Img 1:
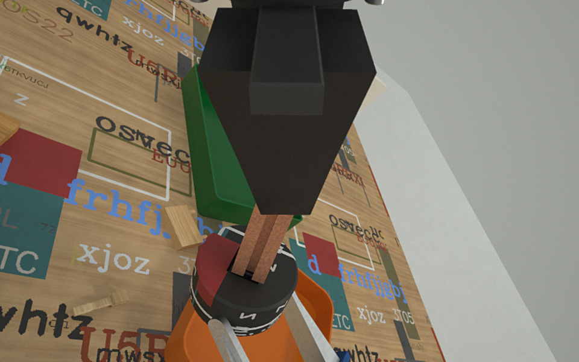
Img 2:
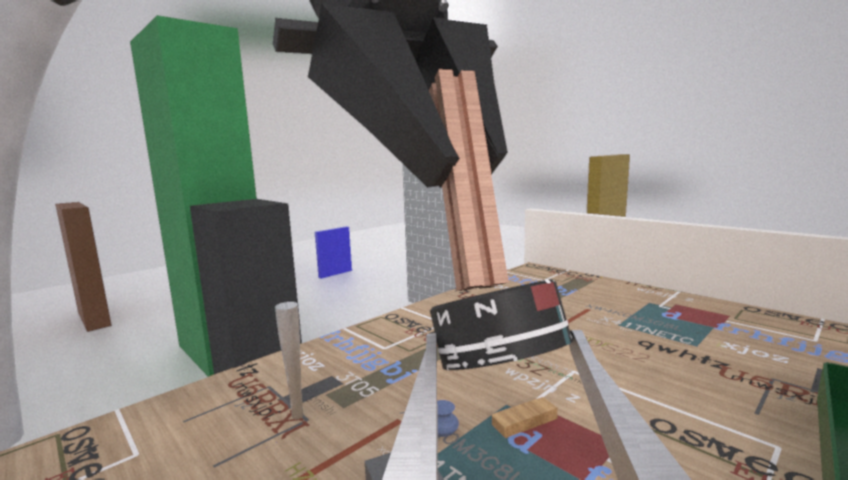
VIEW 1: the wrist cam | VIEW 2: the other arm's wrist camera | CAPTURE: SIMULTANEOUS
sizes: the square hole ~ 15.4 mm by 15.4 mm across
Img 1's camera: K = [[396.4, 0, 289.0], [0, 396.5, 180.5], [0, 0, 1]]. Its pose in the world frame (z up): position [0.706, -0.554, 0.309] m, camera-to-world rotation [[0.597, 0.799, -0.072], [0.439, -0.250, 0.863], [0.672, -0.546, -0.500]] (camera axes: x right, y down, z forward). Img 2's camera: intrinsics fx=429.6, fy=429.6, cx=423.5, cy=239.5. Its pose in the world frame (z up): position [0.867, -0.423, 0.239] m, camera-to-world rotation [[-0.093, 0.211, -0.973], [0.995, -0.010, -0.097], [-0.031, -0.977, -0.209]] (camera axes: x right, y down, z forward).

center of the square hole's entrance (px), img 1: (248, 265)
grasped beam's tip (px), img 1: (251, 265)
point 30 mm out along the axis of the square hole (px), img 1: (265, 221)
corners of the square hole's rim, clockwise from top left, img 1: (239, 246), (268, 259), (257, 284), (226, 270)
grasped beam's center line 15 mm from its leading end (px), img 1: (260, 242)
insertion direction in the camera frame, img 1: [-0.30, 0.72, 0.62]
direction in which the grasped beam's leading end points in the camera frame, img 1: [-0.32, 0.78, 0.54]
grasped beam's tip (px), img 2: (481, 286)
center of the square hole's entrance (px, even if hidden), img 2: (487, 294)
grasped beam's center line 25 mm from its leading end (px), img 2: (472, 222)
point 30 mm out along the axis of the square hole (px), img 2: (468, 218)
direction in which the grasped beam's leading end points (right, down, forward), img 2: [0.12, 0.97, -0.21]
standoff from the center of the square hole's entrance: 3.1 mm
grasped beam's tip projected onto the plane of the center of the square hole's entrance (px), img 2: (483, 295)
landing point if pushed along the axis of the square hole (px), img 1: (250, 269)

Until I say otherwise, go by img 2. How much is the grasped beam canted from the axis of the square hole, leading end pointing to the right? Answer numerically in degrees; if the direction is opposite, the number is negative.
-5

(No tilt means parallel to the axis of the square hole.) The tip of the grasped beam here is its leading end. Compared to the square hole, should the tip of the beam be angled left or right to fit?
Right.

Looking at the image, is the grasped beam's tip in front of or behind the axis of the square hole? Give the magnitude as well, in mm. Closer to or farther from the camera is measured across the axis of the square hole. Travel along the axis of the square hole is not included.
in front, 2.3 mm

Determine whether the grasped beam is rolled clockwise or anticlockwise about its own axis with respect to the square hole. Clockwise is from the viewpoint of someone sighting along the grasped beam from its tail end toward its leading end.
anticlockwise

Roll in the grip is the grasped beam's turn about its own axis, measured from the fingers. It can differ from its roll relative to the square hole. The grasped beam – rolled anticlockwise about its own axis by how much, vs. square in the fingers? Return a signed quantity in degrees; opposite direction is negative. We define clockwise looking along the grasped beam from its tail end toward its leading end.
-13

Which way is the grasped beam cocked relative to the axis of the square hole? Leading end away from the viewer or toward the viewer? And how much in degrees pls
toward, 2°

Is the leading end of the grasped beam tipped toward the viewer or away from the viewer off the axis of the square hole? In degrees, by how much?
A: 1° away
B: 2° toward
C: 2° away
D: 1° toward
B

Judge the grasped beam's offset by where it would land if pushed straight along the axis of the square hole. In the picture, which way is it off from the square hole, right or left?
left

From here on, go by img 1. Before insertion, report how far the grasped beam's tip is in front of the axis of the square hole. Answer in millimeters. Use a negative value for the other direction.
2.0

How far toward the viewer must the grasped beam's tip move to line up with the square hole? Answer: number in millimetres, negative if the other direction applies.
-2.0
